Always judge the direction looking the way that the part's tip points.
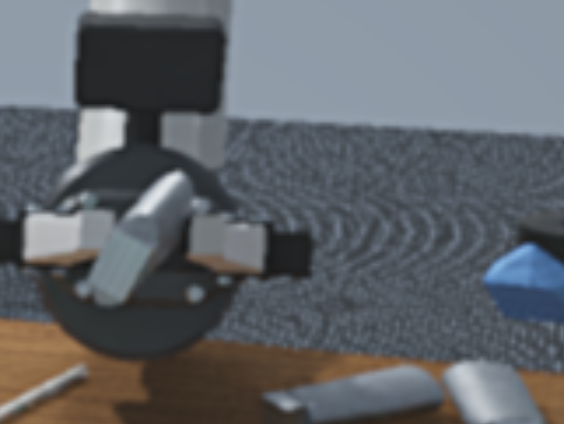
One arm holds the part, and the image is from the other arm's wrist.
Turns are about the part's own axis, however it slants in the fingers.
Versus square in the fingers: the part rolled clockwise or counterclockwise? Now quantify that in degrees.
counterclockwise, 26 degrees
